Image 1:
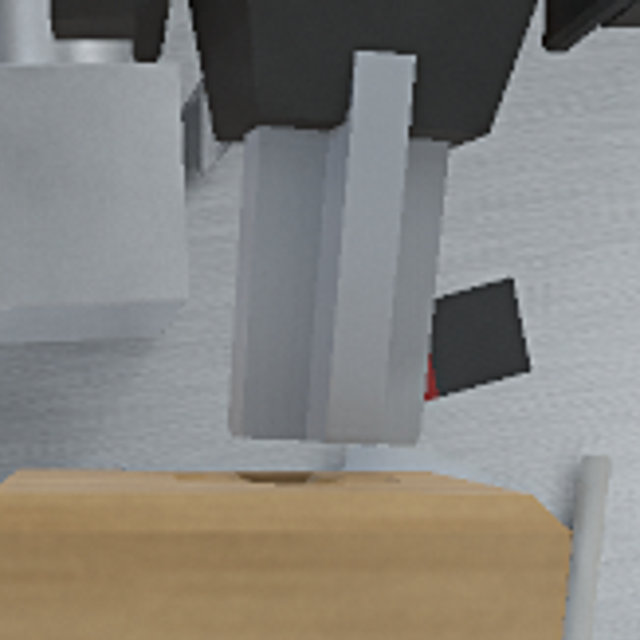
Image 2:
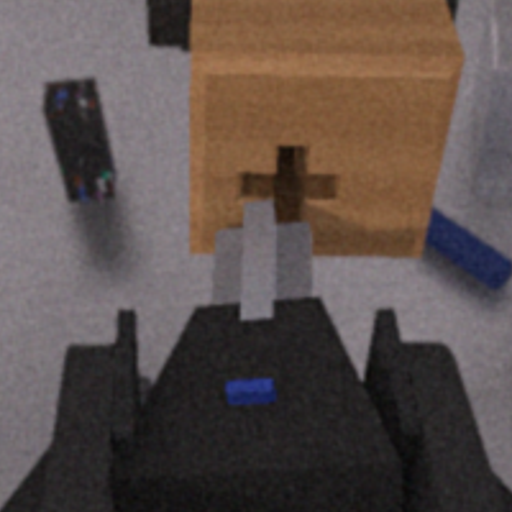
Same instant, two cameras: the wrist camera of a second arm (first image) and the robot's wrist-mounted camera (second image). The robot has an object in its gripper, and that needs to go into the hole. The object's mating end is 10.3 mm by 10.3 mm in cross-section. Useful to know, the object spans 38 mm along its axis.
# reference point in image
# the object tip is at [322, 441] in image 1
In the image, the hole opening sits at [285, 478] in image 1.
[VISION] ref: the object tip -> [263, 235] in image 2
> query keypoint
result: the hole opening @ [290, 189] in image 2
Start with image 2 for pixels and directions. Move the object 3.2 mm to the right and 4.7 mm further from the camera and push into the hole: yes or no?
No. That move goes the wrong way. Swing the object's tail end 2° to the right, pivoting on its tip. Twist it 10° clockwise, as seen from its tail end. Shift the object 3.2 mm to the right and 4.7 mm nearer to the camera. Then slide it straight in.
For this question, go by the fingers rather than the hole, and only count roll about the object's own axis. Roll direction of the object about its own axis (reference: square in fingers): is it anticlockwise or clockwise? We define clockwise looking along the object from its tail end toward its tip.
anticlockwise
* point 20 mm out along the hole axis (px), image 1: [299, 46]
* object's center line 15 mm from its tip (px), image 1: [346, 139]
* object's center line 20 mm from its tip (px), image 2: [262, 370]
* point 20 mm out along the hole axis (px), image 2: [302, 320]
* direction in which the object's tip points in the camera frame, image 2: [0.04, -0.69, 0.72]
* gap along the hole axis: 1.7 mm
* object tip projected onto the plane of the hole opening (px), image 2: [263, 225]
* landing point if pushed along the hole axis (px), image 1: [321, 473]
